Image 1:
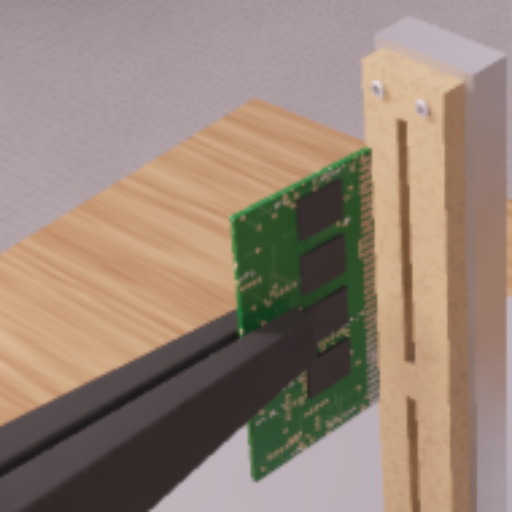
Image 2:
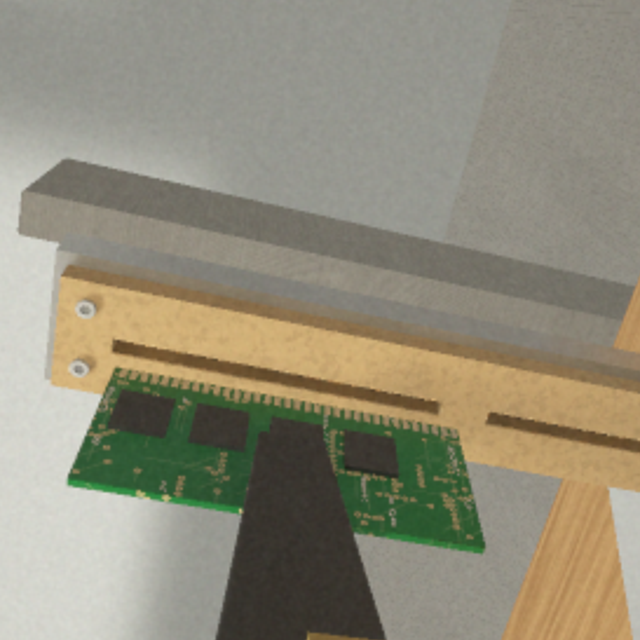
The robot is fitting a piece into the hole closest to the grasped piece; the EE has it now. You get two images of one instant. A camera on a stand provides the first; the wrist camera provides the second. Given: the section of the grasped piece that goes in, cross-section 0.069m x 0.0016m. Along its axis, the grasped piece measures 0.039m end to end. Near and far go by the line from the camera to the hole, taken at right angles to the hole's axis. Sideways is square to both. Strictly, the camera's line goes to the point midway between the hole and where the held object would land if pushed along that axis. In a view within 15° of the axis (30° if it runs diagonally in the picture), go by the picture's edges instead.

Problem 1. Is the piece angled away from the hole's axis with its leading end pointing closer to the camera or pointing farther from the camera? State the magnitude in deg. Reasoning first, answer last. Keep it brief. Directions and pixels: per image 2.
Leading end at [289, 401]
10 mm back along its center line: [288, 427]
If it were straight, that would be at [290, 425]
The difference has a component of 1.4 px farther from the camera
At about 4.61 px/mm, that's 1.4 / 4.61 = 0.3 mm
Its tail end leans asin(0.3 / 10) = 2° that way, so its leading end points closer to the camera
Final answer: 2° closer

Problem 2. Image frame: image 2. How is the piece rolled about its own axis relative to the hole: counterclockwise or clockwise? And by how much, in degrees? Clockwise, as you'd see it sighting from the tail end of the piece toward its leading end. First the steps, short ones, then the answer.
Across its leading end, its midline runs from [121, 371] to [449, 430]
Matched to the hole, that would run from [122, 367] to [448, 434]
So it's rolled about 2° counterclockwise
Final answer: 2° counterclockwise

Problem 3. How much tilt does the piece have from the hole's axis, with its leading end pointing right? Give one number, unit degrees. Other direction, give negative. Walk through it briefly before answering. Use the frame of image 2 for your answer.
Leading end at [289, 401]
10 mm back along its center line: [288, 427]
If it were straight, that would be at [290, 425]
The difference has a component of 2.5 px left
At about 5.28 px/mm, that's 2.5 / 5.28 = 0.5 mm
Its tail end leans asin(0.5 / 10) = 3° that way, so its leading end points right
Final answer: 3

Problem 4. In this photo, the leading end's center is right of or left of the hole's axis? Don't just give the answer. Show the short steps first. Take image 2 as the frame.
Leading end at [289, 401], hole at [282, 378]
Gap along the axis ≈ 11.7 mm
Pushed straight in, it lands at [289, 376]
Its miss has a component of 6.5 px right
Scale that way ≈ 4.76 px/mm
Offset = 6.5 / 4.76 = 1.4 mm
Final answer: right
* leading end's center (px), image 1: [374, 277]
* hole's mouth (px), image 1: [405, 248]
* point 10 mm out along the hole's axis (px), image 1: [376, 268]
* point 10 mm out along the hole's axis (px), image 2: [282, 400]
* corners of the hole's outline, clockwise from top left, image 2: [114, 339], [442, 403], [438, 414], [113, 352]
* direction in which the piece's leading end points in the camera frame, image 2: [-0.02, -0.53, 0.85]
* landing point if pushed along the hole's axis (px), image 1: [408, 254]

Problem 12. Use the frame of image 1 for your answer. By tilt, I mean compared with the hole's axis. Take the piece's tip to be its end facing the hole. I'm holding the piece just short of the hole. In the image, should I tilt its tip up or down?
Up
